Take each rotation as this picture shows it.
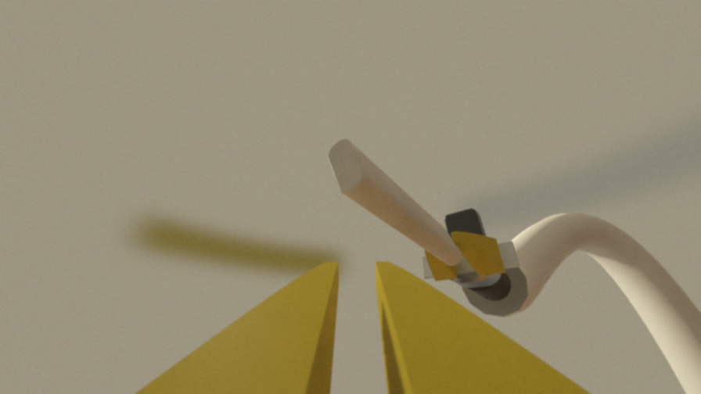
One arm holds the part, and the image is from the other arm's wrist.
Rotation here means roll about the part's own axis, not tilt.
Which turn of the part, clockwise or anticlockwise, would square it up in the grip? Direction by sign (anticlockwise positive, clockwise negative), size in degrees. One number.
-23
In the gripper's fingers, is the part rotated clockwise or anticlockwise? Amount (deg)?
23 degrees anticlockwise
